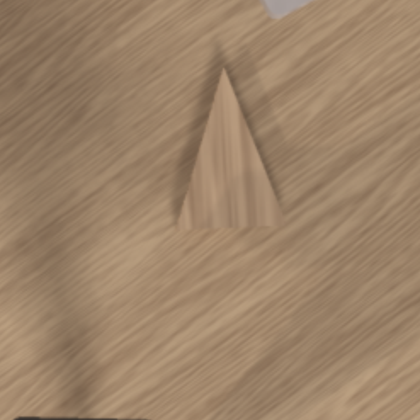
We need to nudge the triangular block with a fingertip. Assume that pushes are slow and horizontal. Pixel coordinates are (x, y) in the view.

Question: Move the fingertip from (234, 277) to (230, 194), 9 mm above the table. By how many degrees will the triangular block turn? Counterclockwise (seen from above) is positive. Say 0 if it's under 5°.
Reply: 0

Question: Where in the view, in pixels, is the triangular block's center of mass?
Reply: (228, 174)
